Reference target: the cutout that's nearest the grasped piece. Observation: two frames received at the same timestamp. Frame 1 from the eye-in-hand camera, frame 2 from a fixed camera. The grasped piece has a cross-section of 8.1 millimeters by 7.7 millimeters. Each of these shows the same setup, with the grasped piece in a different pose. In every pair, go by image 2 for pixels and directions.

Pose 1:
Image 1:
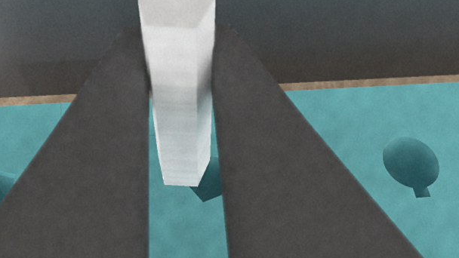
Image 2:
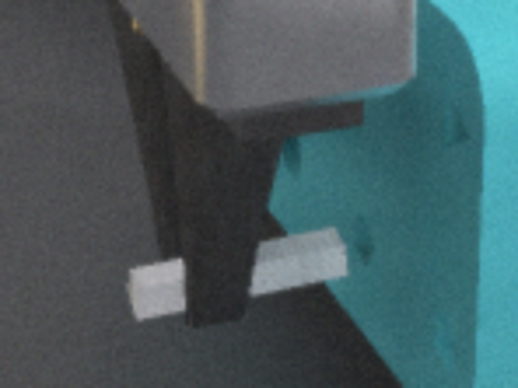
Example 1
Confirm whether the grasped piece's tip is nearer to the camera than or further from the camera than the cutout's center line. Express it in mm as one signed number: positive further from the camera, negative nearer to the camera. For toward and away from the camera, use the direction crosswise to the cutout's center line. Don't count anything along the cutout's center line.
-4

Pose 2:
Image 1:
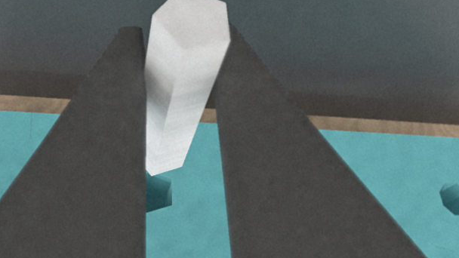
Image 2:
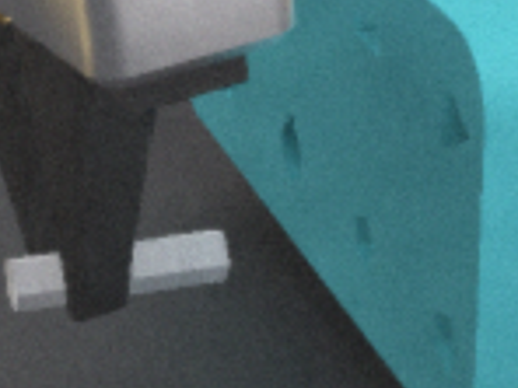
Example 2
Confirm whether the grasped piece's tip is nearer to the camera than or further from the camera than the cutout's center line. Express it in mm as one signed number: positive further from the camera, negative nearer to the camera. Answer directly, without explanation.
-2

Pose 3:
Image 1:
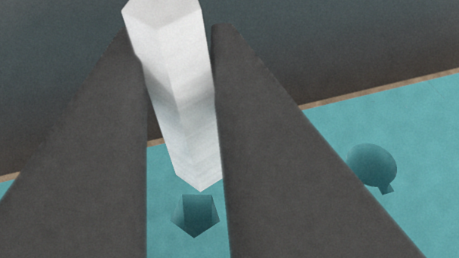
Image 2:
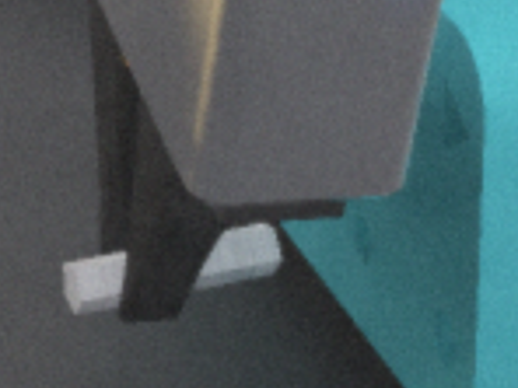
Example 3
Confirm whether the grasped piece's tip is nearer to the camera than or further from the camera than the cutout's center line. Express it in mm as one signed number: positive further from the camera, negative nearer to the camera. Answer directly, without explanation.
1
